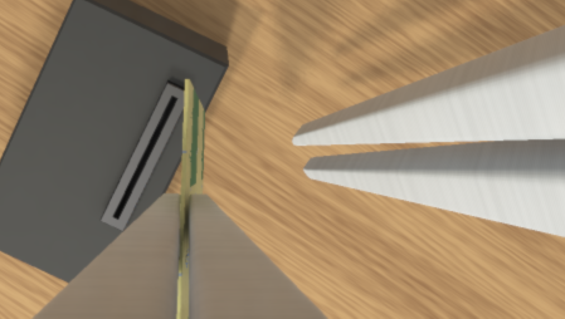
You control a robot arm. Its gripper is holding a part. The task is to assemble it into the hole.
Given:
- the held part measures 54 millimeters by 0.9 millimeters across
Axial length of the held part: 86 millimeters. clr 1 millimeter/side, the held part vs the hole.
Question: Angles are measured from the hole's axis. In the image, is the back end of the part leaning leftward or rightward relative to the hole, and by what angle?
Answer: Leftward, 5°
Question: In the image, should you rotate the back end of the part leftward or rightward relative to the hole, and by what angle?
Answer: Rightward, 5°
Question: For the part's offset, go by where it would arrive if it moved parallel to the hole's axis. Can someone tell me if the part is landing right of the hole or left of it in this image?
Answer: It's landing right of it.
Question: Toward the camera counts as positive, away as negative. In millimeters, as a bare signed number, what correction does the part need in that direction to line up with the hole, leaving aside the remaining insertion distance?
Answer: -5.8
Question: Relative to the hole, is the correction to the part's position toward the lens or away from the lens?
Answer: Away from the lens
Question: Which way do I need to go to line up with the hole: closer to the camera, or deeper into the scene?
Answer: Deeper into the scene.
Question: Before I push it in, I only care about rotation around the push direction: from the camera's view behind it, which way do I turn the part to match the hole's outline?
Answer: Clockwise
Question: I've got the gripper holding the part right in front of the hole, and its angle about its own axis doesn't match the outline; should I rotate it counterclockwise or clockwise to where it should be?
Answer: Rotate it 25° clockwise.
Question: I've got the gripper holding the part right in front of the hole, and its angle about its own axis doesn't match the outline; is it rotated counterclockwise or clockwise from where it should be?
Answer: It's rotated 25° counterclockwise from where it should be.
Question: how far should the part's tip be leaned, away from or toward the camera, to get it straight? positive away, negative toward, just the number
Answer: -20°
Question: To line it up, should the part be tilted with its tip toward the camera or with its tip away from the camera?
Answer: Tilt it 20° with its tip toward the camera.
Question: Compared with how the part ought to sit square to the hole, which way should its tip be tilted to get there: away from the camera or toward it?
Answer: Toward it
